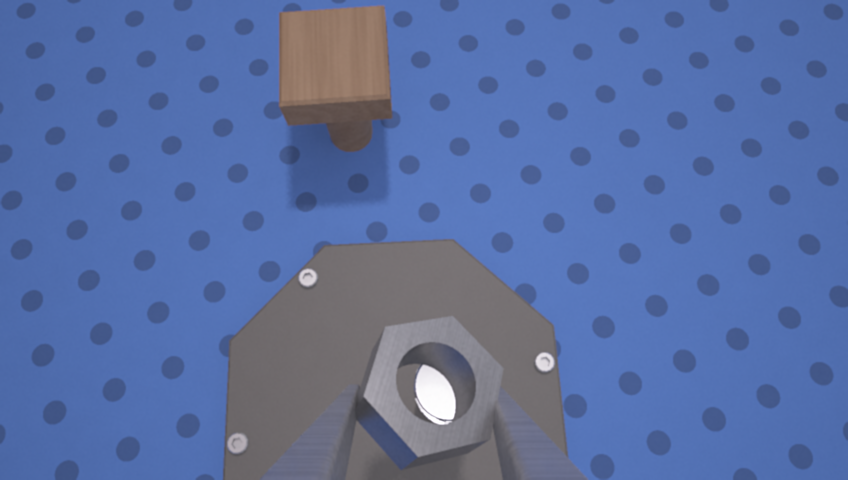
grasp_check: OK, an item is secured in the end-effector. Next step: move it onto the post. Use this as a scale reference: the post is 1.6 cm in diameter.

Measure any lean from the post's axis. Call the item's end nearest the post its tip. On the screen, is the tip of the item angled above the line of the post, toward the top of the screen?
No
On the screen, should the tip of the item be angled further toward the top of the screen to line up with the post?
Yes
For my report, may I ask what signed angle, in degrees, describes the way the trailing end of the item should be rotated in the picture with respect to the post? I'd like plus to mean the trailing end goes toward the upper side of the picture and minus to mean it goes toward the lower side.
-13°
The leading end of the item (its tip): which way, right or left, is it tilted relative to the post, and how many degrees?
Left, 16°
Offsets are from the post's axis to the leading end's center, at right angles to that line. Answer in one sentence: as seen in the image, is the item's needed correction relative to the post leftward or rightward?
Its needed correction is rightward.
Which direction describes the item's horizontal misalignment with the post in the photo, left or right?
Left
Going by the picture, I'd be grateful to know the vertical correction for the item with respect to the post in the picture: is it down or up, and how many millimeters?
Up, 3.7 mm
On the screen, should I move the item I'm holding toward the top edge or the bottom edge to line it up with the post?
top
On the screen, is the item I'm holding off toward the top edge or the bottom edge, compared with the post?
bottom
